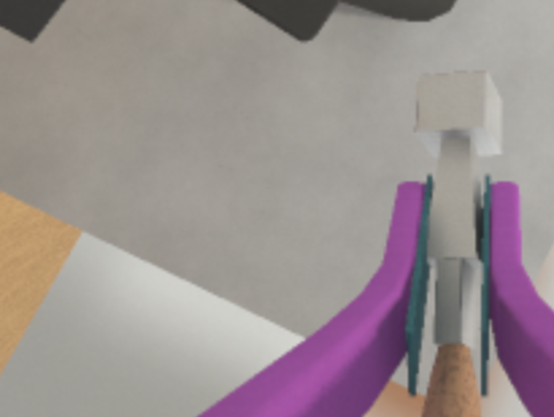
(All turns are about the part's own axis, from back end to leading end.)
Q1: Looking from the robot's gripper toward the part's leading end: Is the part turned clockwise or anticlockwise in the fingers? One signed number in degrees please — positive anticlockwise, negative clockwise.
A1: 9.8

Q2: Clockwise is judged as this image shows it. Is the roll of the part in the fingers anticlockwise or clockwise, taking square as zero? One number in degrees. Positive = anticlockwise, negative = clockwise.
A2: 9.8
